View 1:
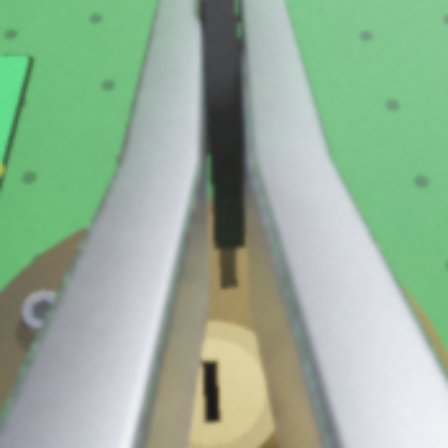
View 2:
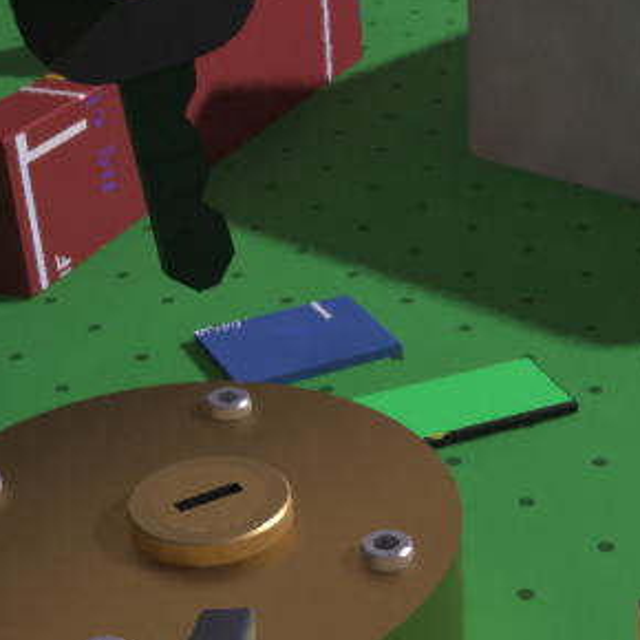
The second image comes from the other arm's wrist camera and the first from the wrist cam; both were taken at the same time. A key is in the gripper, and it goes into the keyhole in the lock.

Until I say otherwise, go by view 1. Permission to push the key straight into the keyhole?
No. Swing the key's top 6° to the far side, pivoting on its leading end. Shift the key 3.2 mm left and 1.4 mm to the near side. Then slide it straight in.

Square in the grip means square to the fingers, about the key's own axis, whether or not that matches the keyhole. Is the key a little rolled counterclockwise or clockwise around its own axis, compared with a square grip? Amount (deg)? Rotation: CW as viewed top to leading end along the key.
Counterclockwise, 1°
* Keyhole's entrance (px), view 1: [211, 391]
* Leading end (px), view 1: [227, 264]
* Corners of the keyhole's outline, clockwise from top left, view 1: [201, 360], [218, 359], [221, 422], [204, 424]
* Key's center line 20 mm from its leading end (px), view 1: [225, 185]
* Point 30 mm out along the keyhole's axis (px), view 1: [200, 274]
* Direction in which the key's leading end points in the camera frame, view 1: [0.02, 0.65, 0.76]
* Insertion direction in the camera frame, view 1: [0.04, 0.72, 0.69]
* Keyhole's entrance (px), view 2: [209, 497]
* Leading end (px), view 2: [205, 285]
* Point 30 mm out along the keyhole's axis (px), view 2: [180, 271]
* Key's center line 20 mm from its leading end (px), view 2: [167, 115]
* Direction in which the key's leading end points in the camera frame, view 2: [0.11, 0.80, 0.58]
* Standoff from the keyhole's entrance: 29.1 mm
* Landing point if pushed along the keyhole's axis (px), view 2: [231, 505]
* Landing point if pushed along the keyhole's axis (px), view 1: [234, 378]

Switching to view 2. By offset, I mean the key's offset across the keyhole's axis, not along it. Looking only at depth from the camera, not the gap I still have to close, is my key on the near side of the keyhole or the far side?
It's on the near side.

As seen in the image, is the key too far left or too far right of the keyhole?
Too far right

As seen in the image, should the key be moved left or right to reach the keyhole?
Left

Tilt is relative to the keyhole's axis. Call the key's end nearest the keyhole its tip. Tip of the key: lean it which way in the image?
Left
